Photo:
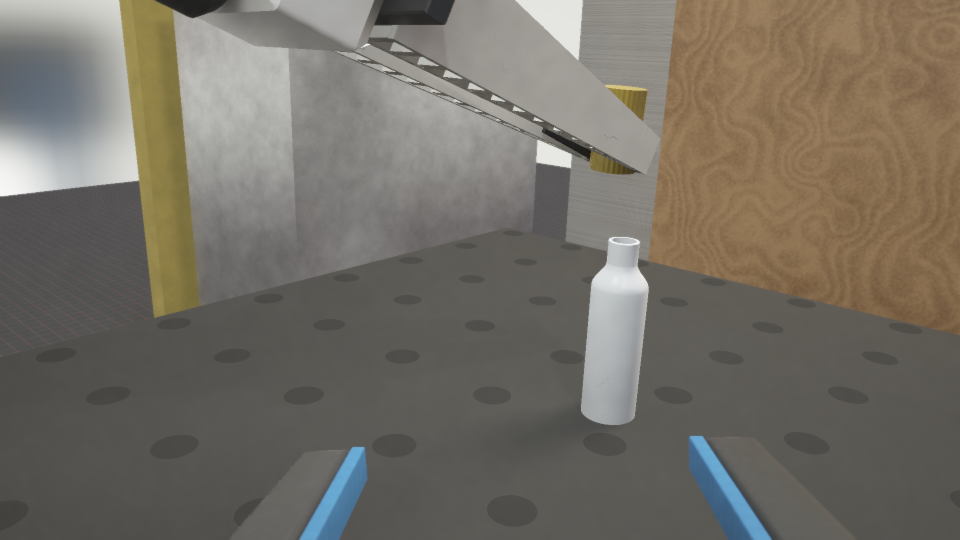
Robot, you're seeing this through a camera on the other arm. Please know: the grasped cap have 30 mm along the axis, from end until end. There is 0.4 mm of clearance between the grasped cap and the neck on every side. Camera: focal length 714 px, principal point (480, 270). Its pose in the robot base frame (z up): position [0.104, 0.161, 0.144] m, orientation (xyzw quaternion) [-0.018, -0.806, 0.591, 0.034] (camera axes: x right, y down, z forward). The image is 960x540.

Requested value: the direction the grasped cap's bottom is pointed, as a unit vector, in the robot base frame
[0.04, -0.04, -1.00]
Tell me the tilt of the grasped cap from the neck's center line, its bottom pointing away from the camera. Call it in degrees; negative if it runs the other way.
1.6
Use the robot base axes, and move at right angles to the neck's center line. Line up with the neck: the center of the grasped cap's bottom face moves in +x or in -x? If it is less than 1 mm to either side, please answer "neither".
-x
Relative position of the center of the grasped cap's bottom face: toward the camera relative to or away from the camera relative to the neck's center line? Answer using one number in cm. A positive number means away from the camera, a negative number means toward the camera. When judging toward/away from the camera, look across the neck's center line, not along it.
-0.8
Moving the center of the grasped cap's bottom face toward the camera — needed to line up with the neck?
no
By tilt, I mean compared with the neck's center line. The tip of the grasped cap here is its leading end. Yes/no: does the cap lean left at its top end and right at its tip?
no
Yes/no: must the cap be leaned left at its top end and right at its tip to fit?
yes
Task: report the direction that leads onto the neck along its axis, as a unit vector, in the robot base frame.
[0.00, 0.00, -1.00]
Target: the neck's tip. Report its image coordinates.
(624, 240)
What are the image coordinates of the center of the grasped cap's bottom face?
(612, 169)
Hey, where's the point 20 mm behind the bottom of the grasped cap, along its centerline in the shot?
(619, 116)
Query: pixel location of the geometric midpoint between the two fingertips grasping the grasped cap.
(625, 151)
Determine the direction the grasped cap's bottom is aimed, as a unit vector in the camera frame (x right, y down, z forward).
[-0.08, 0.94, 0.33]
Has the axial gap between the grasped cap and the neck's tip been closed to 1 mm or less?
no
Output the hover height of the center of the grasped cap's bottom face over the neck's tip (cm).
2.9
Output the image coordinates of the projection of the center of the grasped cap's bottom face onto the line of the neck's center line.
(631, 167)
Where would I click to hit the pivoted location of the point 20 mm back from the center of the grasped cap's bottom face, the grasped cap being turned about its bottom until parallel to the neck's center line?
(616, 115)
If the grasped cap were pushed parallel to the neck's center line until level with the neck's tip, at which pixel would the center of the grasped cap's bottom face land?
(605, 243)
